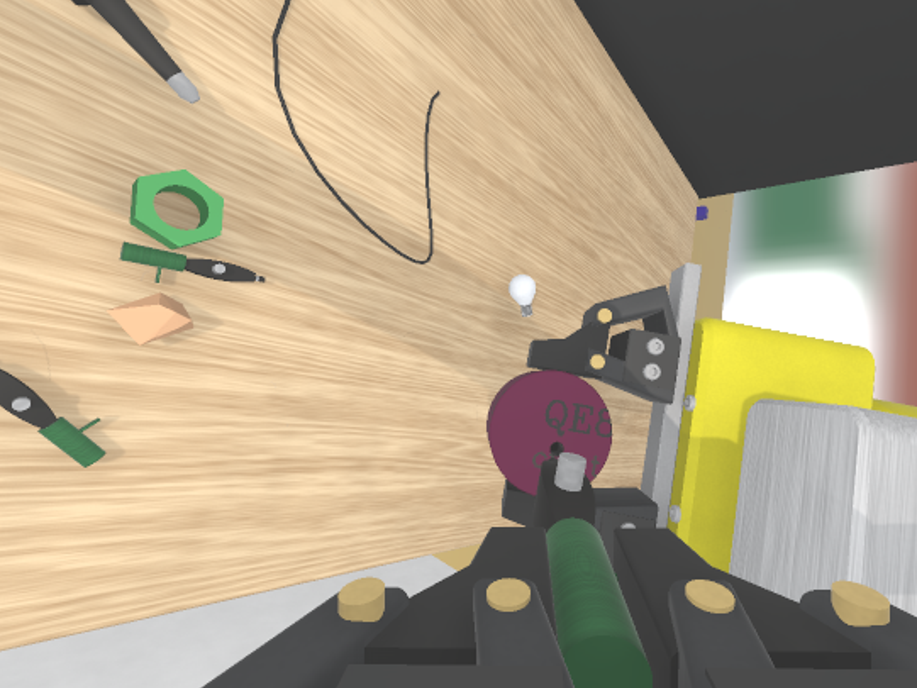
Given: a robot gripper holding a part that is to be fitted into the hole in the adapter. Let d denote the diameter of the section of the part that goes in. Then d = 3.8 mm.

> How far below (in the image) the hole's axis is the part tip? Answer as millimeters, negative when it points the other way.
2.0

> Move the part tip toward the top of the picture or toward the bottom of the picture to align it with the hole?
up

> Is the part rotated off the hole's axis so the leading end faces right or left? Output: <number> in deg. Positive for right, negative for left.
7

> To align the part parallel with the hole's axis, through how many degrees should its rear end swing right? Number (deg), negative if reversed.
7

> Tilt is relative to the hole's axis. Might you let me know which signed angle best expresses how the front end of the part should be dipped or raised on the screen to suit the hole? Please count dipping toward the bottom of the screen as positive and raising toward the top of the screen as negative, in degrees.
+6°

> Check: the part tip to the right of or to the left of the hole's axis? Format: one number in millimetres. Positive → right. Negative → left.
-3.5

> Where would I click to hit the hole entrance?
(556, 449)

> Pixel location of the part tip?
(553, 464)

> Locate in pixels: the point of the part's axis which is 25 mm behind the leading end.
(561, 501)

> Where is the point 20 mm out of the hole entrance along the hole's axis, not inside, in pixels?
(573, 463)

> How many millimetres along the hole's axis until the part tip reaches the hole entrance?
11.3 mm

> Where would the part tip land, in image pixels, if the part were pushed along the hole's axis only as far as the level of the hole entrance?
(545, 455)
